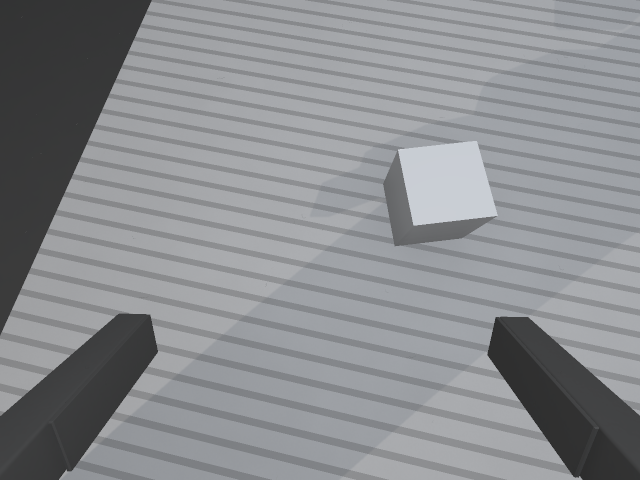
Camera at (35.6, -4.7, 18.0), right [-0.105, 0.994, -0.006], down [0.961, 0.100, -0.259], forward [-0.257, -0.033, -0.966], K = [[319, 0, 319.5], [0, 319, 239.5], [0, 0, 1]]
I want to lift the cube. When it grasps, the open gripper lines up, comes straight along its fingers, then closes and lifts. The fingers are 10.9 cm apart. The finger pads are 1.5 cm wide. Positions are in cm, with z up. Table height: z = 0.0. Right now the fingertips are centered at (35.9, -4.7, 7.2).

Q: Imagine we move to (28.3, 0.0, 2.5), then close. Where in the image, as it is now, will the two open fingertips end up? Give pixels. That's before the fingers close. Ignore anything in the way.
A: (323, 190) and (531, 191)

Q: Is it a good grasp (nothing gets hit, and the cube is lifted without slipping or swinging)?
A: Yes.
